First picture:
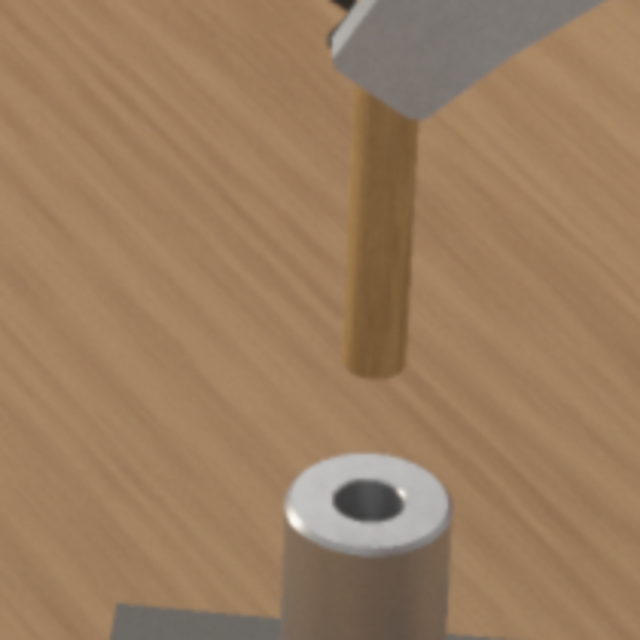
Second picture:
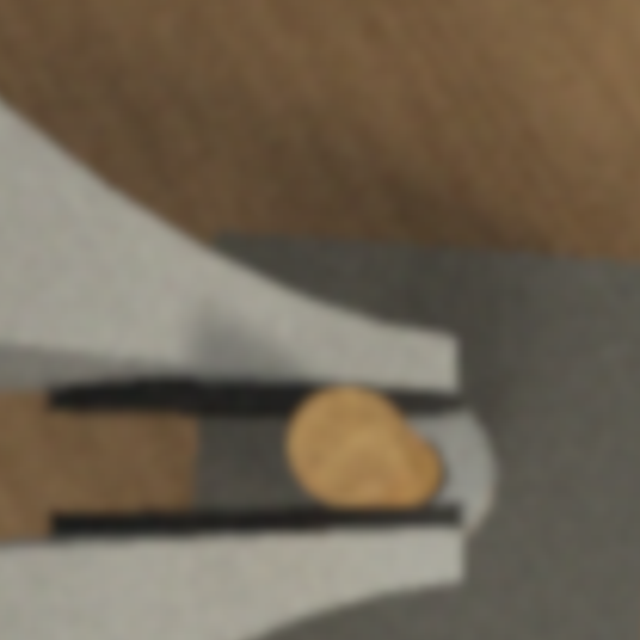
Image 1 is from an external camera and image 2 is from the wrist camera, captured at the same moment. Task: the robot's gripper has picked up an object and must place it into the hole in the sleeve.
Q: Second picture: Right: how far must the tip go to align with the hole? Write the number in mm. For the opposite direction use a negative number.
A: -0.1
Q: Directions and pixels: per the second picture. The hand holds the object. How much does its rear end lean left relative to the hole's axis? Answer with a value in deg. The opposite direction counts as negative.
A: 0
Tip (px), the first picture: (374, 361)
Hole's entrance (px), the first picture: (368, 500)
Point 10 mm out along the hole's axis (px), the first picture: (374, 383)
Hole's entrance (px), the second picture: (412, 472)
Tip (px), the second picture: (406, 470)
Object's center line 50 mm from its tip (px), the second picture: (353, 448)
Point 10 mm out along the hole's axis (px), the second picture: (406, 470)
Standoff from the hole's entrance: 11.9 mm
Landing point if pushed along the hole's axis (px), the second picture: (413, 473)
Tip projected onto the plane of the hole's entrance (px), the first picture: (367, 500)
